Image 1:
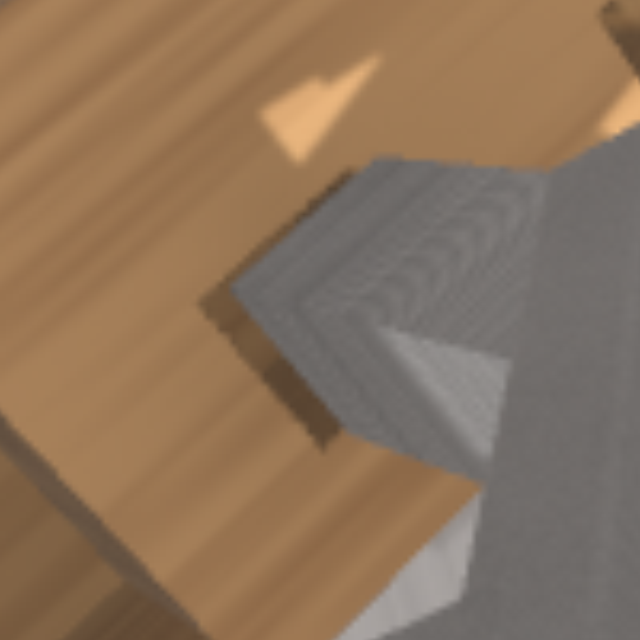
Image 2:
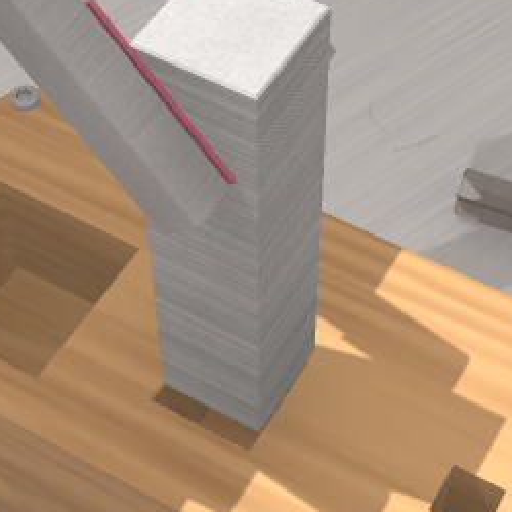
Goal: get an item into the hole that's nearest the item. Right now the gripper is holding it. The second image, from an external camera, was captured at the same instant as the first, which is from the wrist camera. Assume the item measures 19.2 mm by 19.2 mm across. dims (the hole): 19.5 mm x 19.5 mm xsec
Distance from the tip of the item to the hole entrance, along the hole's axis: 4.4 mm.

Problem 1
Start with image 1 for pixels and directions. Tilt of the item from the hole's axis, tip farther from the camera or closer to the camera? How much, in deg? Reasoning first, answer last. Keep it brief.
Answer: If it were straight, the item would be seen about 24° from end-on
It's seen about 24° from end-on
Its back end leans 24 - 24 = 0°
Answer: 0°
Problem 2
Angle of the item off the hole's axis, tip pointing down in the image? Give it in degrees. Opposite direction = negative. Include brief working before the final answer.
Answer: Tip at (361, 295)
30 mm back along its center line: (506, 328)
If it were straight, that would be at (506, 328)
The difference has a component of 0.0 px down in the image
At about 11.87 px/mm, that's 0.0 / 11.87 = 0.0 mm
Its back end leans asin(0.0 / 30) = 0° that way
Answer: 0
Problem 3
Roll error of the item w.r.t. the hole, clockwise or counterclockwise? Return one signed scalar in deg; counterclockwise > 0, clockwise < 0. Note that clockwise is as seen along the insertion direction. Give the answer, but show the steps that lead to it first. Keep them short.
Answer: Across its tip, its midline runs from (288, 362) to (432, 230)
Matched to the hole, that would run from (288, 362) to (432, 230)
So it's rolled about 0°
Answer: 0
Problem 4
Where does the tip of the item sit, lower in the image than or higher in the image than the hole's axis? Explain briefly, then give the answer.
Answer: Tip at (361, 295), hole at (337, 309)
Gap along the axis ≈ 4.4 mm
Pushed straight in, it lands at (343, 291)
Its miss has a component of 19.3 px up in the image
Scale that way ≈ 10.18 px/mm
Offset = 19.3 / 10.18 = 1.9 mm
Answer: higher
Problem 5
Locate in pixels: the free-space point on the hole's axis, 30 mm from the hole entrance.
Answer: (476, 344)
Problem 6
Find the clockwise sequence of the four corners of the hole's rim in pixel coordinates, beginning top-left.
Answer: (201, 302), (350, 170), (463, 315), (325, 448)
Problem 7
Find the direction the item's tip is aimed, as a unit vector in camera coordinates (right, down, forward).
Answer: [-0.57, -0.07, 0.82]
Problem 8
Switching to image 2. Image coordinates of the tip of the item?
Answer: (239, 367)
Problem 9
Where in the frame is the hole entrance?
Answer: (229, 380)
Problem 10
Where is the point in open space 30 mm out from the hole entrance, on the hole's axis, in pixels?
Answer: (225, 281)
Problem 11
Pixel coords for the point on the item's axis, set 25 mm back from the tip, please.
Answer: (237, 283)
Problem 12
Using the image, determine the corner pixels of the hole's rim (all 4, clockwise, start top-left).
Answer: (211, 318), (304, 363), (248, 448), (152, 398)
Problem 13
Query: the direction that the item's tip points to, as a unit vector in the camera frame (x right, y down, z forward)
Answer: [-0.01, 0.64, 0.77]
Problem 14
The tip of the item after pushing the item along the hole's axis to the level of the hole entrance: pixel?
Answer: (240, 380)
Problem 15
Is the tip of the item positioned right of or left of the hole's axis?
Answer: right
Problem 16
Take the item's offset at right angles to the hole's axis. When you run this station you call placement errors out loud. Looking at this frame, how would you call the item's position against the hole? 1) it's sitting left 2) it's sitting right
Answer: 2
